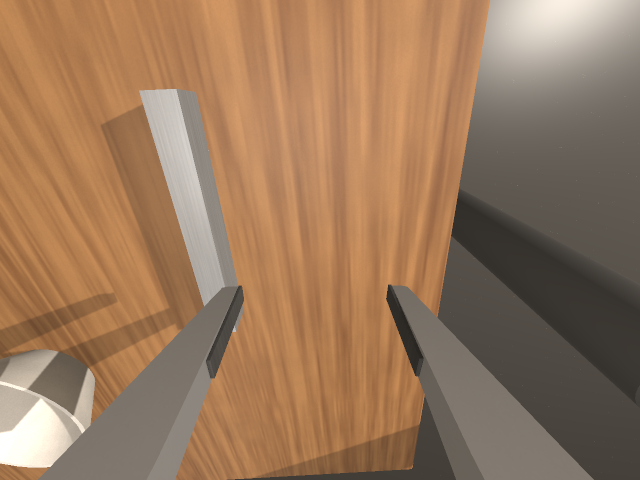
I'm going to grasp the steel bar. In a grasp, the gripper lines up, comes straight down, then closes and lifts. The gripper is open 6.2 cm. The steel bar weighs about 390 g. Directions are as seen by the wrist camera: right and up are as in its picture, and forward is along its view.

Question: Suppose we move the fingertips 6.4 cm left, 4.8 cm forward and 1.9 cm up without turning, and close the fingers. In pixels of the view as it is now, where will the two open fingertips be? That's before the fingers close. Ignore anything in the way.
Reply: (162, 246) and (263, 246)

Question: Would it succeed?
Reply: Yes
